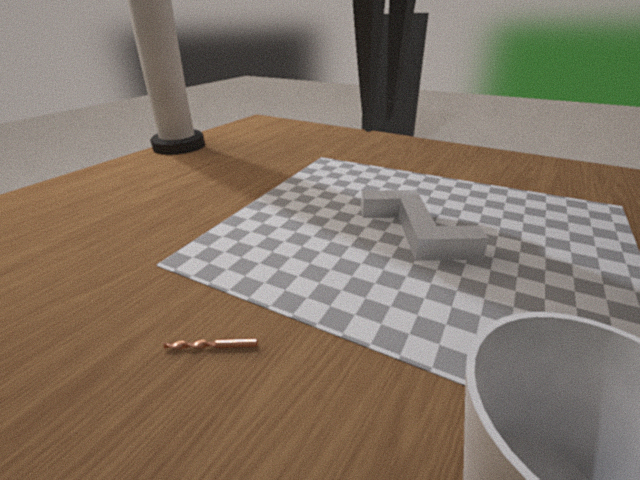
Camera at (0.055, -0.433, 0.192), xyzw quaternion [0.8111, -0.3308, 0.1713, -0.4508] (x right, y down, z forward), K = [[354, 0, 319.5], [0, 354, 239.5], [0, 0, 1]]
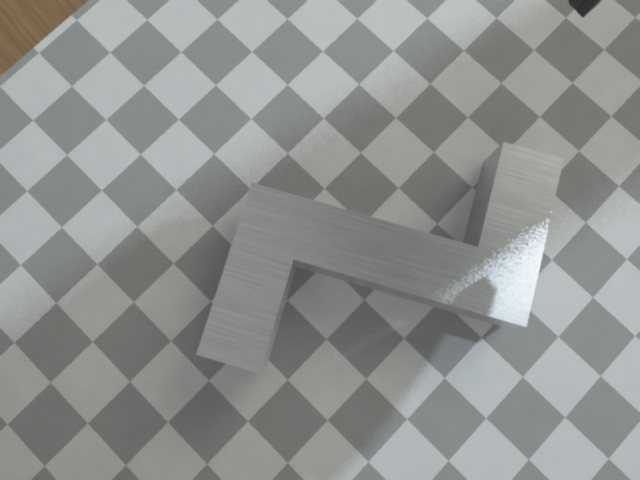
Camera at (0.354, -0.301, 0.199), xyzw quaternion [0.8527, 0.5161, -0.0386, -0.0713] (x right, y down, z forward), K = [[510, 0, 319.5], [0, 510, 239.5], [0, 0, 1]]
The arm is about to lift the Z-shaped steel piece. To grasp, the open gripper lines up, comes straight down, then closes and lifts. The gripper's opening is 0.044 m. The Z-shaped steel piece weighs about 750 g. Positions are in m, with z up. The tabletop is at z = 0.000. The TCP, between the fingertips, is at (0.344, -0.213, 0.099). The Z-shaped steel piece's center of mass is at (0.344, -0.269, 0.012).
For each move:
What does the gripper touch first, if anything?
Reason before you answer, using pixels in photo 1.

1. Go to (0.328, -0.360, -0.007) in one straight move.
Path of the gripper's tip: (378, 125) to (492, 282)
Height above the table: 0.099 m to -0.007 m
After 0.139 m, a finger hits the Z-shaped steel piece at (472, 225).
Answer: The Z-shaped steel piece
